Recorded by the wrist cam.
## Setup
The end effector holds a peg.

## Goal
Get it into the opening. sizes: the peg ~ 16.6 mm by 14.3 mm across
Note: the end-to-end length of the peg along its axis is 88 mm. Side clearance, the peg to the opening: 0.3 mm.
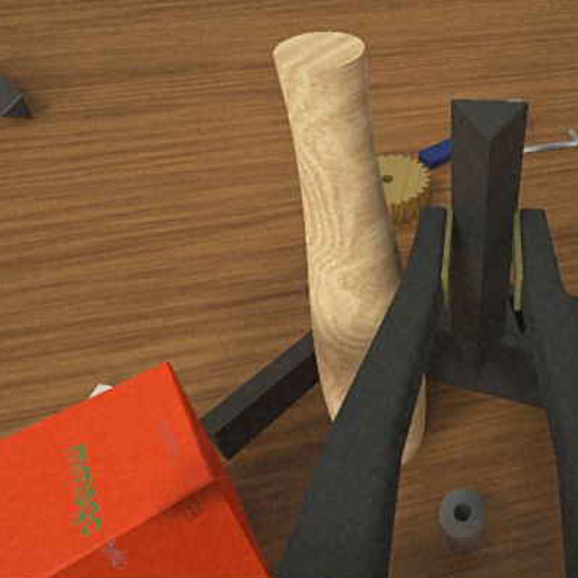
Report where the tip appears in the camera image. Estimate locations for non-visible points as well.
(477, 349)
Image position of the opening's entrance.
(527, 310)
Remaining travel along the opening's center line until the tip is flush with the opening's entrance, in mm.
9 mm
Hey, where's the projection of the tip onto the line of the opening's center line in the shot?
(529, 293)
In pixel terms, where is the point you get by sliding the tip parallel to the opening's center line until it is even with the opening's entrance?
(476, 366)
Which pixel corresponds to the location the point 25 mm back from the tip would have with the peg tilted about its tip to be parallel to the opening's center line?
(477, 293)
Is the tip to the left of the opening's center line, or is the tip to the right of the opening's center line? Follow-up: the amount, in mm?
16 mm left
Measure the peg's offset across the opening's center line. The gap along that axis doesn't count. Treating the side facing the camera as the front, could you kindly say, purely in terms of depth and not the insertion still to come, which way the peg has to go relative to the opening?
Toward the back
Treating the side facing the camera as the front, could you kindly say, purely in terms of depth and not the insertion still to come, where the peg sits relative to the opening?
In front of it
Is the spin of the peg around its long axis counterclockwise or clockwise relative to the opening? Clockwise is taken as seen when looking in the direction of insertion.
Counterclockwise
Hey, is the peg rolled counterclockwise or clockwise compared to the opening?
Counterclockwise
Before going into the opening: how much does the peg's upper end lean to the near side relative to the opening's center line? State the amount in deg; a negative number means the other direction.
4
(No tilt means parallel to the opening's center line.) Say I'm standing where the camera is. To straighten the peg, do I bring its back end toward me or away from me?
Away
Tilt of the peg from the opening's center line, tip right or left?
Left
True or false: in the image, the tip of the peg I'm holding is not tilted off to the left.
False
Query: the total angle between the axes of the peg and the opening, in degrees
4
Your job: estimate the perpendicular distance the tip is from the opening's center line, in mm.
29
